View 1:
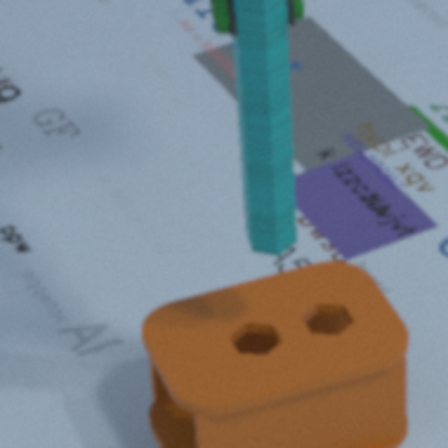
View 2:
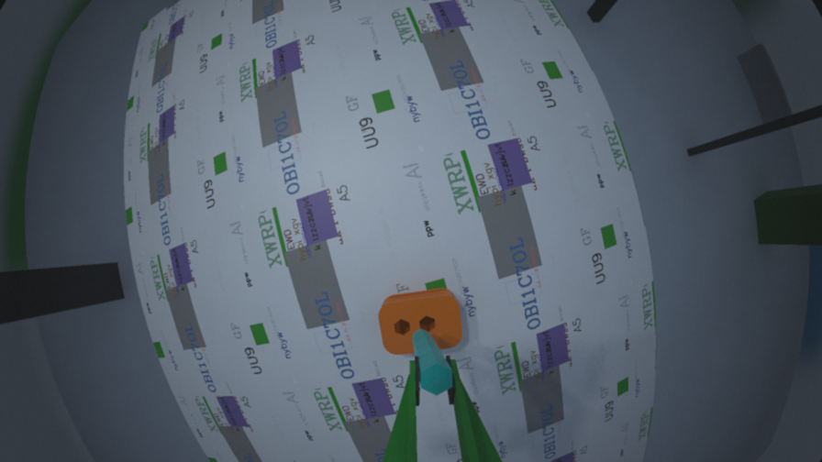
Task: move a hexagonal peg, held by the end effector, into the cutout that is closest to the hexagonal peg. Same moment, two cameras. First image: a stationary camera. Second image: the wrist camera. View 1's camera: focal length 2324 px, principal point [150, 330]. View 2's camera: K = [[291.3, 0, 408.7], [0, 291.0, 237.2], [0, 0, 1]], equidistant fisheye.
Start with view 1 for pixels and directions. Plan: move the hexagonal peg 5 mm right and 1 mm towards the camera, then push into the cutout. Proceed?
No. That move goes the wrong way. Tilt the hexagonal peg's tail end 10 degrees away from the camera, pivoting on its tip. Roll it 8 degrees counterclockwise, as seen from its tail end. Move the hexagonal peg 5 mm left and 1 mm towards the camera. Then slide it straight in.
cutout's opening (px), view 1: [255, 338]
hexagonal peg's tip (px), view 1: [271, 237]
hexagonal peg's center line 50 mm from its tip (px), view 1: [262, 85]
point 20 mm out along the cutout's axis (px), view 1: [253, 274]
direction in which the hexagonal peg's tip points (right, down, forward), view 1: [0.08, 0.64, 0.76]
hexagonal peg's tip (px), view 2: [421, 338]
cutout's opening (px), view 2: [427, 324]
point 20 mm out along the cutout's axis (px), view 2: [428, 332]
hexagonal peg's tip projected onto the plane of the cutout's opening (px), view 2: [420, 324]
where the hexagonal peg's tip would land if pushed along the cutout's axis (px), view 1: [275, 334]
